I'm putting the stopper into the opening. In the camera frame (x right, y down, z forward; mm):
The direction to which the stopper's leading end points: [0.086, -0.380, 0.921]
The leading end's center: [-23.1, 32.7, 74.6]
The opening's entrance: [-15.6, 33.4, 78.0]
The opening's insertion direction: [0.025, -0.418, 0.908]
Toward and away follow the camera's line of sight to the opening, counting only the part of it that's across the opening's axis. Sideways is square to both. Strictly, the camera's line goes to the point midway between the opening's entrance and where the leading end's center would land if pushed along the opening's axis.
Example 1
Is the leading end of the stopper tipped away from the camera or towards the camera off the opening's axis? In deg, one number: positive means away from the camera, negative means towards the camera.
1
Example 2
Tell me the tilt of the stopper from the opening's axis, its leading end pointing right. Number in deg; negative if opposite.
4
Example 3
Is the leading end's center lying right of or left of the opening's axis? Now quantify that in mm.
7.6 mm left
